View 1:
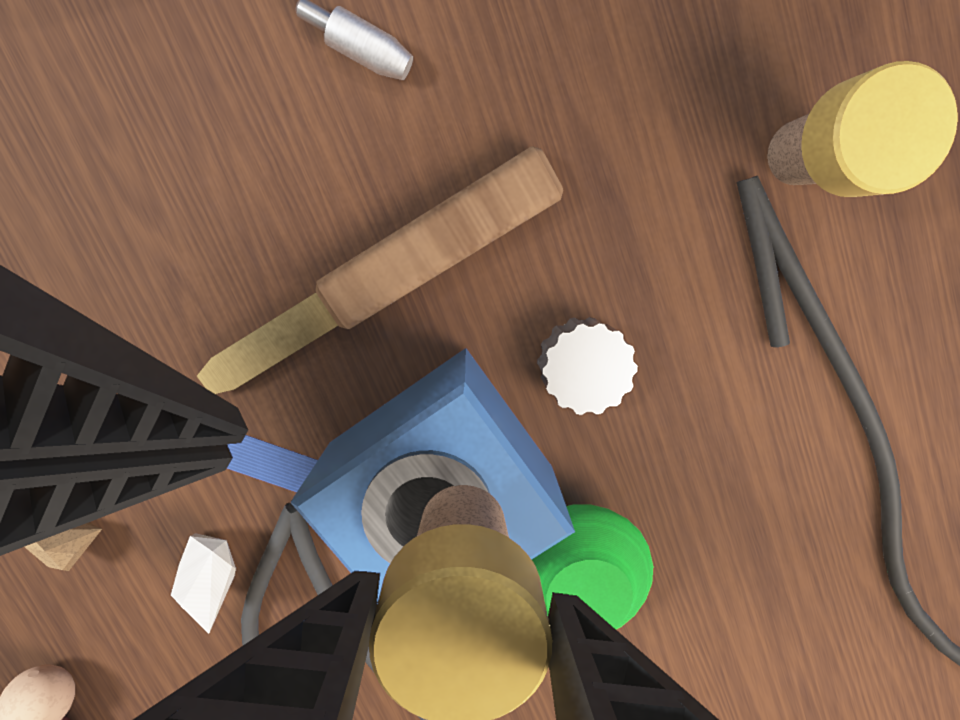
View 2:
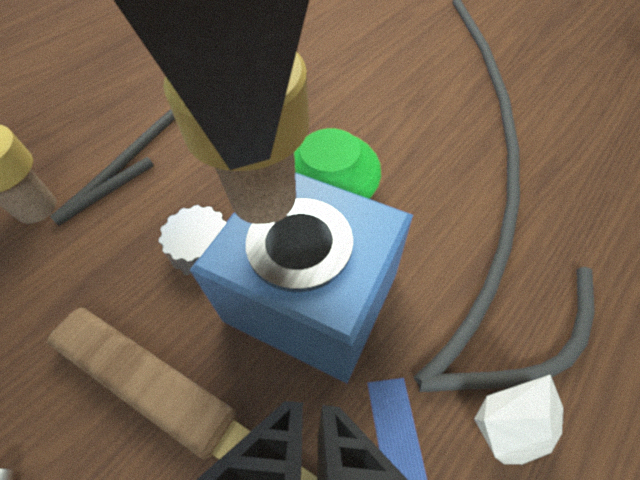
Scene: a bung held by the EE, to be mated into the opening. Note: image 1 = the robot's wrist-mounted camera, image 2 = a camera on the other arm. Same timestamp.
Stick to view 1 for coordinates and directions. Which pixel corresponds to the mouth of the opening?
(427, 516)

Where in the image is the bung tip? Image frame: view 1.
(463, 523)

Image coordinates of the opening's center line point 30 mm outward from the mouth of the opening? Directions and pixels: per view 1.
(417, 584)

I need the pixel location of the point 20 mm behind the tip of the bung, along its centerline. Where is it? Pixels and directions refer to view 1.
(462, 572)

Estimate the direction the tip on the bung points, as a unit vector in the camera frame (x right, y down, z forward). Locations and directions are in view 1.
[-0.02, -0.22, 0.98]

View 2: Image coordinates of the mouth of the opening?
(299, 240)

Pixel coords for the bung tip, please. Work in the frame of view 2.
(264, 198)

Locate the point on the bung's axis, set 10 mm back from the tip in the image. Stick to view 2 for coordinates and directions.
(258, 175)

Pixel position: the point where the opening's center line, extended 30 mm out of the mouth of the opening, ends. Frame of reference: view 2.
(290, 178)

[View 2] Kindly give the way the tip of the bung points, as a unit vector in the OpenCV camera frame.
[0.02, 0.54, 0.84]

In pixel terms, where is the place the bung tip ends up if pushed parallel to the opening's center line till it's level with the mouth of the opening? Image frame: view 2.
(270, 226)

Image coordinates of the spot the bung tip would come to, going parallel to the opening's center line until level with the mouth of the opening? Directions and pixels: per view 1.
(463, 495)

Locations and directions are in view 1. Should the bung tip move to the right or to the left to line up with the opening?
Left

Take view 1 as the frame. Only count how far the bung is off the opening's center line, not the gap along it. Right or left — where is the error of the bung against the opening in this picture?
Right

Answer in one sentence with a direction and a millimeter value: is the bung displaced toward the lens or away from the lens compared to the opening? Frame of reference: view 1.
It is displaced 6.9 mm toward the lens.
